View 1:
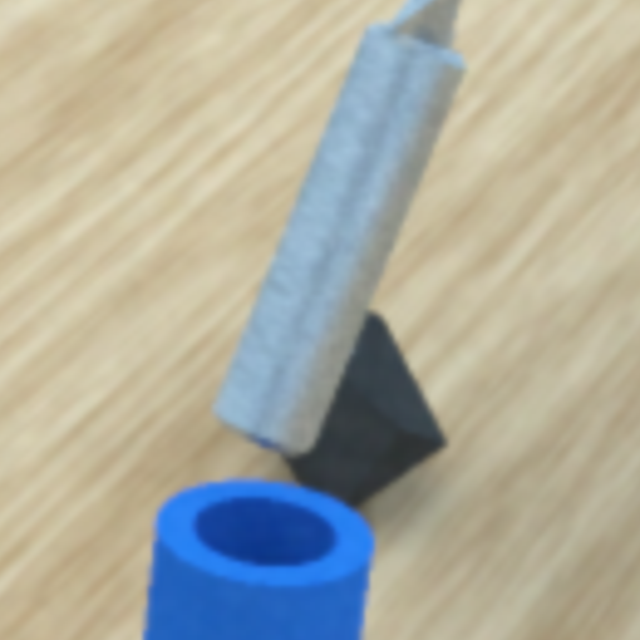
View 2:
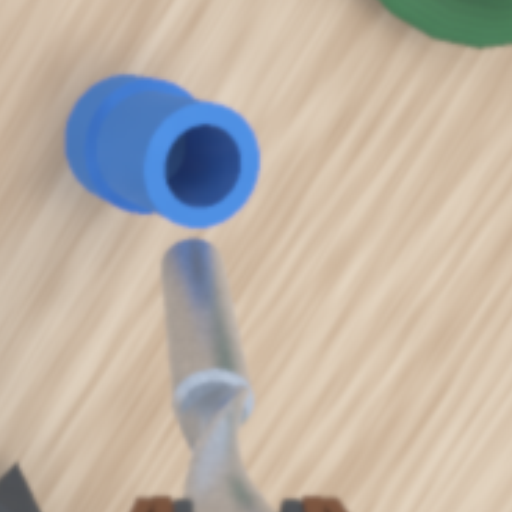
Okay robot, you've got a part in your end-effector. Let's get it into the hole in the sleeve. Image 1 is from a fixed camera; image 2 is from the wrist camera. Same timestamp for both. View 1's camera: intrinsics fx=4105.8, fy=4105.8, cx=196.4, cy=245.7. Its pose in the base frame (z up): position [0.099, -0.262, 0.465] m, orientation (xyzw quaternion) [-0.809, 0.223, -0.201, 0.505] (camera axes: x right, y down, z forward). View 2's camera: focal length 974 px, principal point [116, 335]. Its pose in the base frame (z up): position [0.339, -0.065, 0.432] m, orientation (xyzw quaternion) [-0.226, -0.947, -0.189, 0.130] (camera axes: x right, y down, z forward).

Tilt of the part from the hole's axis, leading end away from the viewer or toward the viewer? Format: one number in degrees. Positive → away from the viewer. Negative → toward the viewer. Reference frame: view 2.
12.2
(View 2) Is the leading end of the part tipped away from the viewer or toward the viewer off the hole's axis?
away
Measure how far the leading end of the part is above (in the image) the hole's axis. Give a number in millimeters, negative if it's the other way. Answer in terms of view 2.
-13.8
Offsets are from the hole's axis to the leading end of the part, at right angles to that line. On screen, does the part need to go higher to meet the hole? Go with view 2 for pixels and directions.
Yes
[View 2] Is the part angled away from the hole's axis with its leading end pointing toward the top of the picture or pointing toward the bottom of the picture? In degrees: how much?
up, 19.0°
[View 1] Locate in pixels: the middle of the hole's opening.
[265, 531]
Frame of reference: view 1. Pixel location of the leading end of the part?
[257, 437]
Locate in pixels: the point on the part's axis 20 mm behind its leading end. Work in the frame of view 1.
[342, 228]
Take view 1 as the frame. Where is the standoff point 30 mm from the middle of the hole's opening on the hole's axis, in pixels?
[304, 210]
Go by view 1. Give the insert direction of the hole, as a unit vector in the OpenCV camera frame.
[-0.10, 0.91, 0.41]
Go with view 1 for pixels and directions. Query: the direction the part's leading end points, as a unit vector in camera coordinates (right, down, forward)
[-0.37, 0.92, 0.13]
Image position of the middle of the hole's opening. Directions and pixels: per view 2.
[203, 166]
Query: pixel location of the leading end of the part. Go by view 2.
[191, 264]
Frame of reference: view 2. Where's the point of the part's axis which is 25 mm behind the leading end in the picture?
[204, 350]
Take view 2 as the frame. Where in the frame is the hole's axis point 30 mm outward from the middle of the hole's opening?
[306, 202]
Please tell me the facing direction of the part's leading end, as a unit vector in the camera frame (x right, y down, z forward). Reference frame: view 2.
[0.00, -0.50, 0.86]
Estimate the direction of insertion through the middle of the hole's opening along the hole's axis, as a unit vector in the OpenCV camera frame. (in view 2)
[-0.33, -0.30, 0.89]
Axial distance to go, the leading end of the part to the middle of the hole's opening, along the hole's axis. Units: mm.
1.6 mm
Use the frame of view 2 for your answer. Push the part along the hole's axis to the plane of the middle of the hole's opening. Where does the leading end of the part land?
[187, 262]
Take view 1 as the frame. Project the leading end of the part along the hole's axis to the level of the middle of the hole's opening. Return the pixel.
[255, 453]
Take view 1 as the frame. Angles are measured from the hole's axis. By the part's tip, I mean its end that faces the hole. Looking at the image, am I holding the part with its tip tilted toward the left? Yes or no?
Yes
